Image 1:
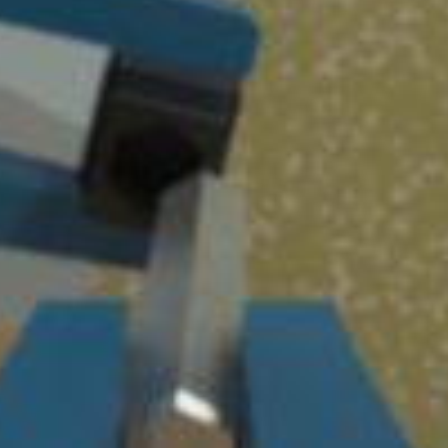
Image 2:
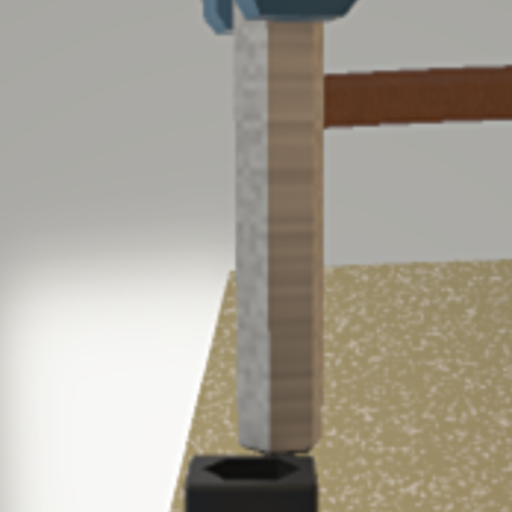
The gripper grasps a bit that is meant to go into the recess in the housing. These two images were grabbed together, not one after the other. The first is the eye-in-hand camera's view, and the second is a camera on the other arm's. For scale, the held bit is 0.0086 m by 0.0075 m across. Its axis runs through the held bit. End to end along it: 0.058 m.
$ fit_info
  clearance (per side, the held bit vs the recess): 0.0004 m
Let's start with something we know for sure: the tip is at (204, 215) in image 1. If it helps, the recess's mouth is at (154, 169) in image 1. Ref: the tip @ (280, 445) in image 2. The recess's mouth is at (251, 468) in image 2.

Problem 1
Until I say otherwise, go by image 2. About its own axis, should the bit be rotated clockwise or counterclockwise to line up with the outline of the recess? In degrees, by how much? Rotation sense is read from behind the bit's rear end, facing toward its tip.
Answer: 14.7° clockwise
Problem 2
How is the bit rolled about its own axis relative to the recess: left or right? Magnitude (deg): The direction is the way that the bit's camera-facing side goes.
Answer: 14.7° right
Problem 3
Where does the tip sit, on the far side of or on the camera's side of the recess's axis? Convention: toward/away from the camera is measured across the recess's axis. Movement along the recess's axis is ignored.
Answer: far side
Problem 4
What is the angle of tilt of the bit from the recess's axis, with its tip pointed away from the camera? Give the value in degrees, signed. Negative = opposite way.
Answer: +1.1
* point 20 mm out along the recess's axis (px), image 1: (145, 229)
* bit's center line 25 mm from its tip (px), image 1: (196, 296)
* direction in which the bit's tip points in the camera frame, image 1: [0.04, -0.21, 0.98]
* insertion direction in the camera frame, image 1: [0.02, -0.22, 0.98]
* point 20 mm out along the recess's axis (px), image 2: (250, 255)
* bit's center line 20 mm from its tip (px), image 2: (280, 242)
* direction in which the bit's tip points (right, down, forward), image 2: [0.00, 0.95, 0.31]
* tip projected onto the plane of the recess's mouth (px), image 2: (280, 453)
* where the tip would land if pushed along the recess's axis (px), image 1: (204, 212)
